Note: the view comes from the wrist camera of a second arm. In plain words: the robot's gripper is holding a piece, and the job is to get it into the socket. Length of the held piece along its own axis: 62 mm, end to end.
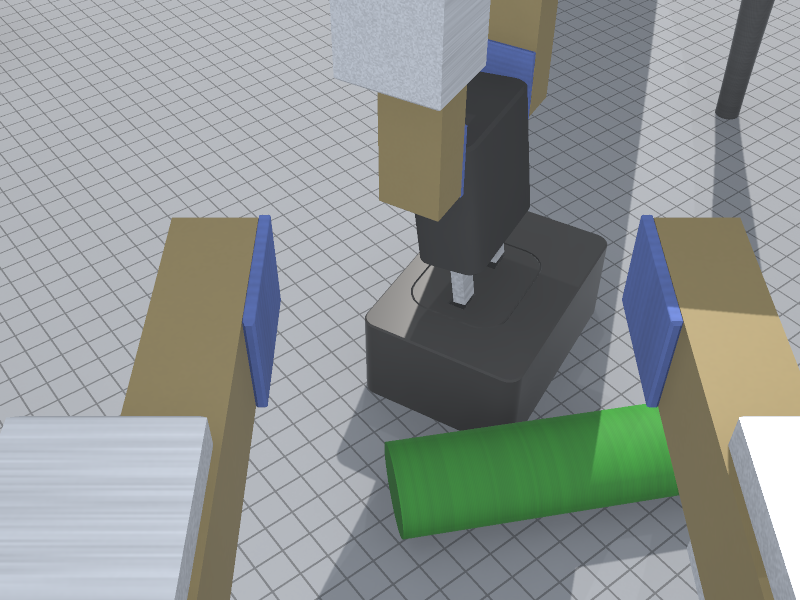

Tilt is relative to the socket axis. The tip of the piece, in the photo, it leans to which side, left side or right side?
right
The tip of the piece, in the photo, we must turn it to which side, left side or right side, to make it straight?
left
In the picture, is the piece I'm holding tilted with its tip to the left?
No
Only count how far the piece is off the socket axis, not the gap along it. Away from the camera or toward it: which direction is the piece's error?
Toward the camera.
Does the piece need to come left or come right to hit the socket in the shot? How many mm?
Left, 0.8 mm
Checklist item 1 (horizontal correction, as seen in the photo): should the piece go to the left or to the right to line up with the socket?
Left
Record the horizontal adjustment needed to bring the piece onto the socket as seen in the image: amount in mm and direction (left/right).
0.8 mm left
